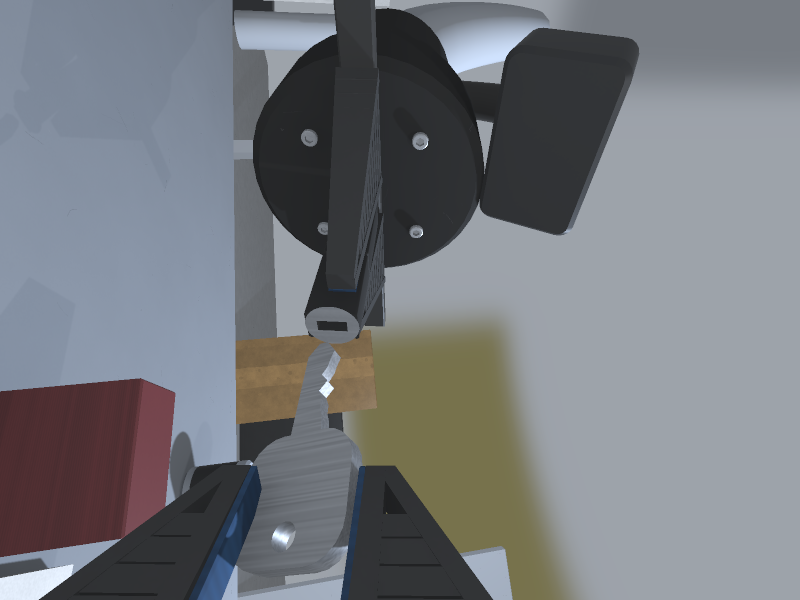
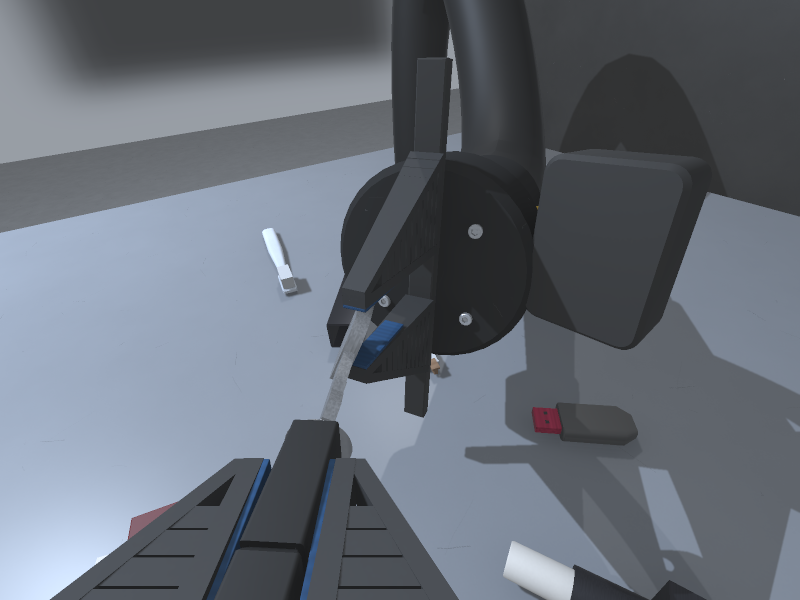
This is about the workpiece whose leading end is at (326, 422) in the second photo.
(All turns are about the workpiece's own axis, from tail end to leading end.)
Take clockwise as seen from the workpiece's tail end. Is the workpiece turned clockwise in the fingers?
No

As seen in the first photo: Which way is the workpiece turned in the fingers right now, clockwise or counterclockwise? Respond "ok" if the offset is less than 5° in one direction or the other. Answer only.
Counterclockwise

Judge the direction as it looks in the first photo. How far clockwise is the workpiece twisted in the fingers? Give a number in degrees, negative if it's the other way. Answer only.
-22

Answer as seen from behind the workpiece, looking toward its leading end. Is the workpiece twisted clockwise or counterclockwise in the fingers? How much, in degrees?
Counterclockwise, 22°
